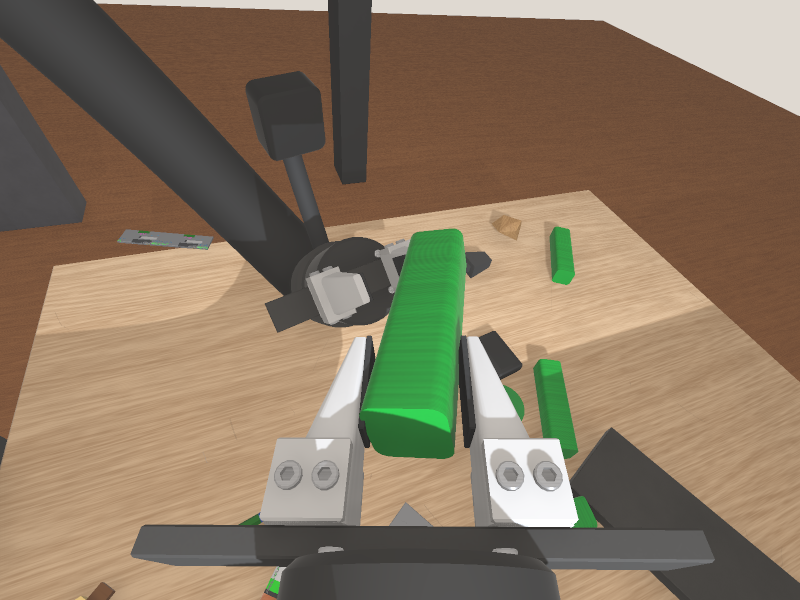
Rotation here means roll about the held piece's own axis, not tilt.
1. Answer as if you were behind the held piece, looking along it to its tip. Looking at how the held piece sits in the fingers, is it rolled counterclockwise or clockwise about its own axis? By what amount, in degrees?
Counterclockwise, 10°
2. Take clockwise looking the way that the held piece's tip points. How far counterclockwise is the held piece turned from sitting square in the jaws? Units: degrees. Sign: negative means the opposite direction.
10
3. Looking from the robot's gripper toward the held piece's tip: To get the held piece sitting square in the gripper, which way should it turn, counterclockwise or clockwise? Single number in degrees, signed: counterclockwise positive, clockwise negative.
-10
